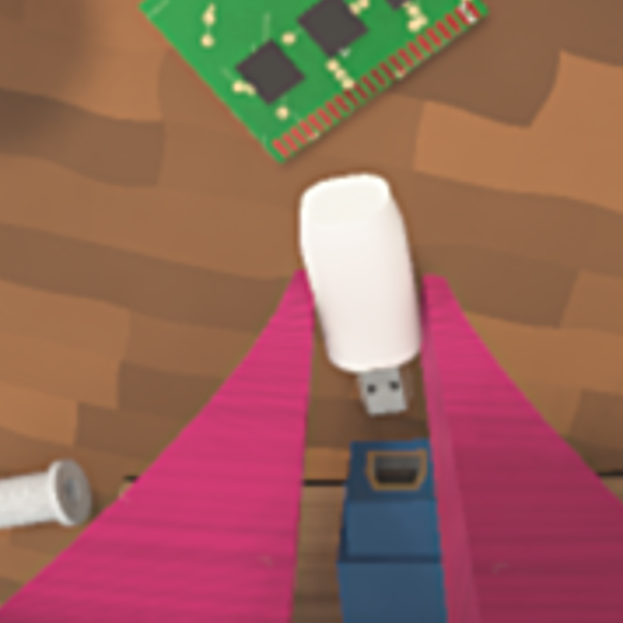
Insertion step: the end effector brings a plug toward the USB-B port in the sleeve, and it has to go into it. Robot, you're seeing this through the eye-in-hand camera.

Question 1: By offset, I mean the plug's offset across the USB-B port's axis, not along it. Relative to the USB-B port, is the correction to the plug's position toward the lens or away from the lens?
Away from the lens
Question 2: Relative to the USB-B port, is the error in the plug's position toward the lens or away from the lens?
Toward the lens
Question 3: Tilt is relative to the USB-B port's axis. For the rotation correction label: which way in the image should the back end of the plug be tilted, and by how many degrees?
Right, 6°
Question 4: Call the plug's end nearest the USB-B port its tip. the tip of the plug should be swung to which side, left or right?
left
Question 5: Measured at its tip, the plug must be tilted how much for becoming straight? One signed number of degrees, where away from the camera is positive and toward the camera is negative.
-5°
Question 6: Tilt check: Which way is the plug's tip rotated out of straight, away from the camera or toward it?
The tip is rotated 5° away from the camera.
